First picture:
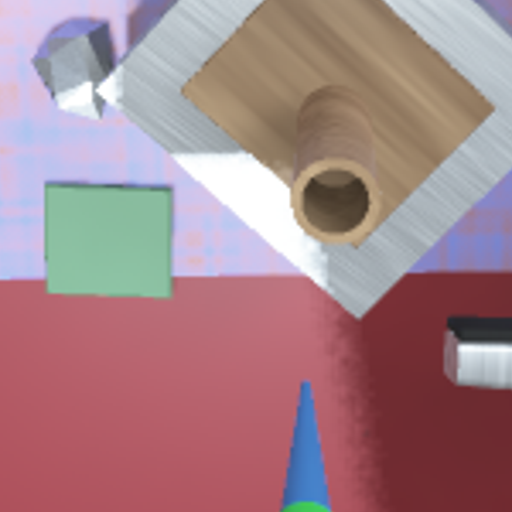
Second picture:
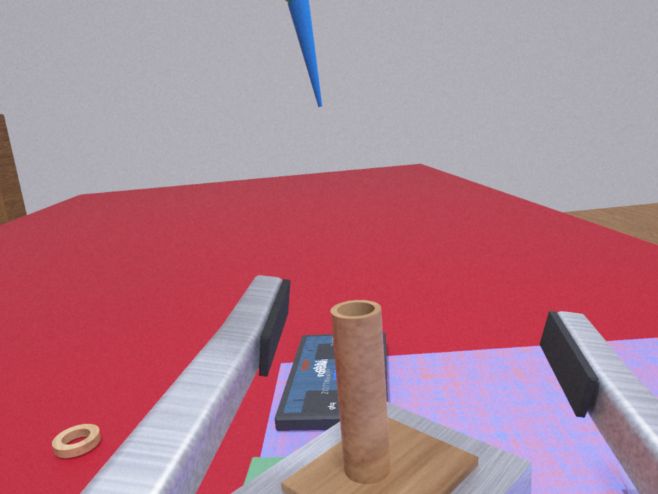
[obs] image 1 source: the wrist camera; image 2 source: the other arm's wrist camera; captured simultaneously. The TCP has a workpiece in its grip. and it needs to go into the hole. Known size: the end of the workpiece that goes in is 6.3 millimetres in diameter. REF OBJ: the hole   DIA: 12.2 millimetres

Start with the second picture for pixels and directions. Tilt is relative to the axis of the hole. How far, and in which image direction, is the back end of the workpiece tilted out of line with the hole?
7° to the left
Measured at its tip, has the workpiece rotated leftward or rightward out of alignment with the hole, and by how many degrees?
Rightward, 7°
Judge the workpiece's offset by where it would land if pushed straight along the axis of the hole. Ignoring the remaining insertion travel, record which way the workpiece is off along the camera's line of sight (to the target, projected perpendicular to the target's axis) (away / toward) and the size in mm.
Away, 4 mm
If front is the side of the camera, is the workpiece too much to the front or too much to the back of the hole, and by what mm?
Too much to the back, 4 mm.
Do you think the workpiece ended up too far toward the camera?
No
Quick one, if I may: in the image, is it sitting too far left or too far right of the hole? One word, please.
left
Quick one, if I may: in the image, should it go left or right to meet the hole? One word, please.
right
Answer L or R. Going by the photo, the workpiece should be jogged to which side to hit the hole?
R
